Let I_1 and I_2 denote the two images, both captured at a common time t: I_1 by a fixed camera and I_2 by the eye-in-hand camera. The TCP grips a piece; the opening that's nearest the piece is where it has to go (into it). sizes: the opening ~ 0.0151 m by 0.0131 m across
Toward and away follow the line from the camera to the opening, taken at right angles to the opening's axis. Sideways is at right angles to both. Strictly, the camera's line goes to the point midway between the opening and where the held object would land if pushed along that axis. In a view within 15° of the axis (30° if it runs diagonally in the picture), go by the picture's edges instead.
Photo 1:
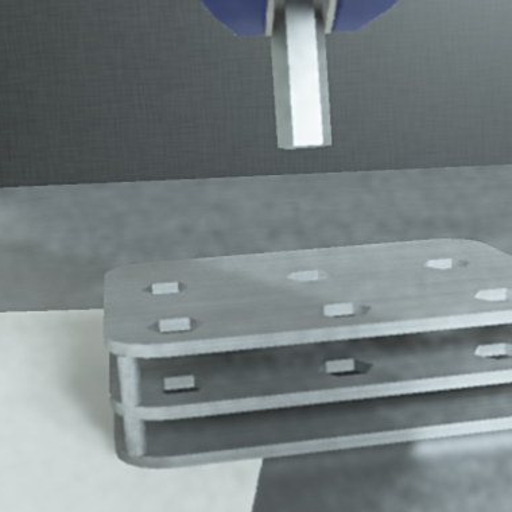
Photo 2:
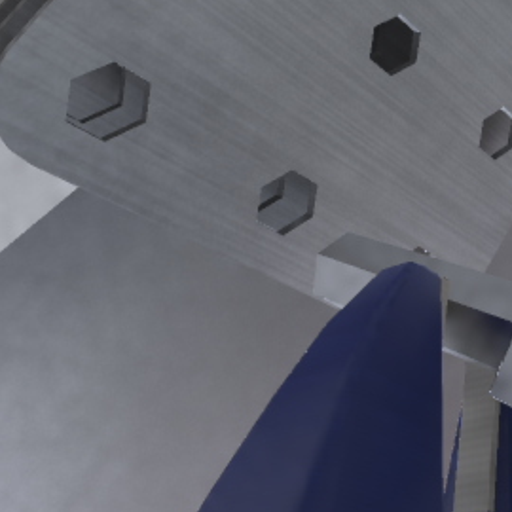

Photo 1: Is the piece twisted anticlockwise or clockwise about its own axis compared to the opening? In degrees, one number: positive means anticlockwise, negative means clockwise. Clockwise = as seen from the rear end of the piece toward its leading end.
-2

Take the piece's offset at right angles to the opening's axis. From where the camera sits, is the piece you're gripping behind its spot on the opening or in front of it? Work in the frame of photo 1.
In front

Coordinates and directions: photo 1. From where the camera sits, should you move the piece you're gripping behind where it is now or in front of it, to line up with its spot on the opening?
Behind

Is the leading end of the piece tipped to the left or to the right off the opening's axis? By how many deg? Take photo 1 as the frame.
1 degree right

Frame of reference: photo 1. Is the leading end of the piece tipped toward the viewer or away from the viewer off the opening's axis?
toward

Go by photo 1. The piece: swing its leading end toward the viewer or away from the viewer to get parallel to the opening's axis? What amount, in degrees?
9 degrees away
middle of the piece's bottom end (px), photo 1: [304, 146]
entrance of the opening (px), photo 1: [343, 309]
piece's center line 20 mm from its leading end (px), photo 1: [299, 61]
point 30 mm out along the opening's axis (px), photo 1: [339, 193]
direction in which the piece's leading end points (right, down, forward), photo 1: [0.07, 0.99, 0.12]
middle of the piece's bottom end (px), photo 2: [343, 269]
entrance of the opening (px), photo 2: [287, 202]
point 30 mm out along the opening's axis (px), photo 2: [356, 247]
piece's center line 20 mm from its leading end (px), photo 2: [419, 296]
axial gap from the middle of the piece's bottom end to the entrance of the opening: 42 mm
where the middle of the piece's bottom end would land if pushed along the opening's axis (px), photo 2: [244, 199]
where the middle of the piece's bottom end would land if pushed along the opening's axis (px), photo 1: [312, 316]
